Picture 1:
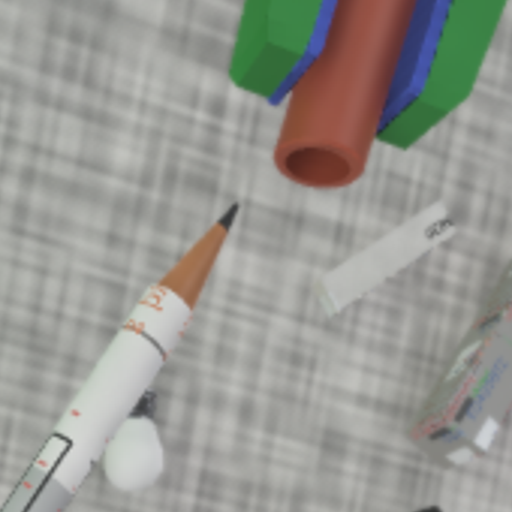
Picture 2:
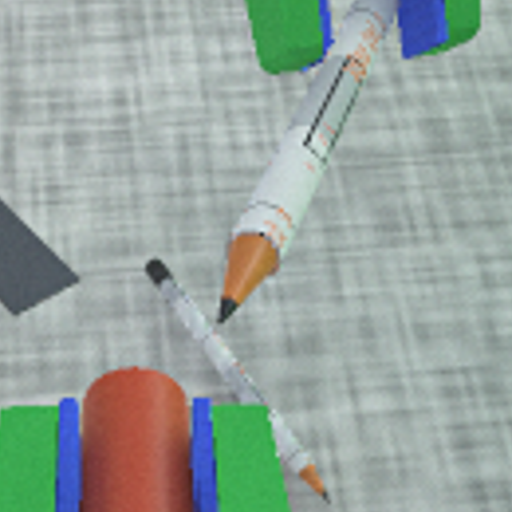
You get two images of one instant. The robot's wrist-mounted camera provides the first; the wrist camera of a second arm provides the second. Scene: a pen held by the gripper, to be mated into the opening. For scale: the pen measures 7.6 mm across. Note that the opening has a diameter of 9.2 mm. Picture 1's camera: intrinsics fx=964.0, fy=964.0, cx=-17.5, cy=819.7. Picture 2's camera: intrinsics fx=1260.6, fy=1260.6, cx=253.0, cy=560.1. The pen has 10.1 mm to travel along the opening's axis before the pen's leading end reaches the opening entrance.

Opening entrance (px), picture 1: (317, 166)
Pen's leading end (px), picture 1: (237, 204)
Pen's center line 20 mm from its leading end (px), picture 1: (150, 333)
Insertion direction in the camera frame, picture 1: [0.26, -0.95, -0.19]
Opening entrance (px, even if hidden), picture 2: (135, 406)
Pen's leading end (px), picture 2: (220, 322)
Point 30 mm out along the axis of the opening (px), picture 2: (132, 262)
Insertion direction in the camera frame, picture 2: [0.08, 0.74, -0.67]
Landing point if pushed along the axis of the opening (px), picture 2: (225, 374)
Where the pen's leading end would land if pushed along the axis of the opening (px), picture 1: (260, 123)

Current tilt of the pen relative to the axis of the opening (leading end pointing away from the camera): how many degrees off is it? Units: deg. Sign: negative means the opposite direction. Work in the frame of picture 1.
+5.3

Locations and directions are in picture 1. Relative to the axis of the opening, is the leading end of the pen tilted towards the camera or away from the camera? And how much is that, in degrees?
Away, 5.3°

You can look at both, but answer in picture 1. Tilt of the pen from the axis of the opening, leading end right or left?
Right

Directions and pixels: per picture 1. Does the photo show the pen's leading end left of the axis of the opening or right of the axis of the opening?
Left

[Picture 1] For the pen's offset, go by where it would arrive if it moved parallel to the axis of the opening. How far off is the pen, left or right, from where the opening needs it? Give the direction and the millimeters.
9.1 mm left

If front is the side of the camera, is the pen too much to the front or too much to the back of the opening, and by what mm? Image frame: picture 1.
Too much to the front, 7.6 mm.

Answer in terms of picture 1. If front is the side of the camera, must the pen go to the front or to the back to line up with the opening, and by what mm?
To the back, 7.6 mm.
